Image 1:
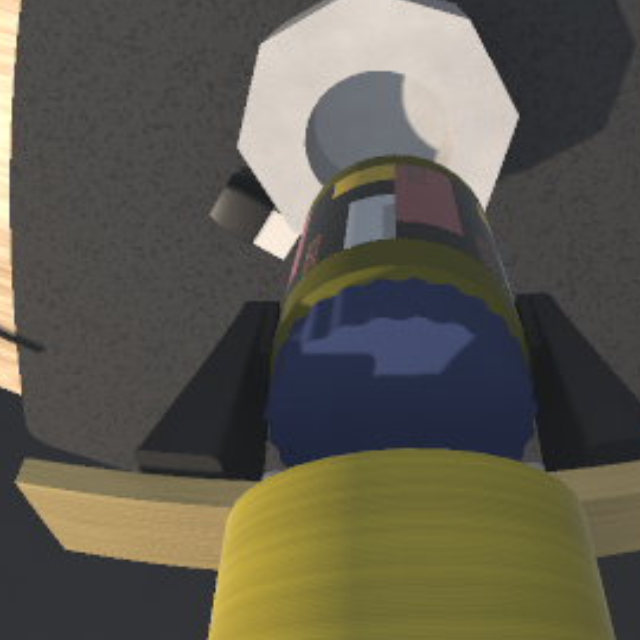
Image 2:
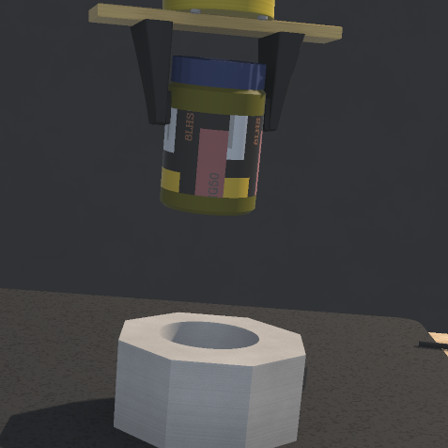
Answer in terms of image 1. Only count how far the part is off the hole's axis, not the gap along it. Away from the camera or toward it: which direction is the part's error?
Away from the camera.
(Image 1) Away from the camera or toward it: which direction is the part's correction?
Toward the camera.
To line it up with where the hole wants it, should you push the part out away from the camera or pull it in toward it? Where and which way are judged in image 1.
Pull in
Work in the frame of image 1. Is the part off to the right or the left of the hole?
It's off to the right.
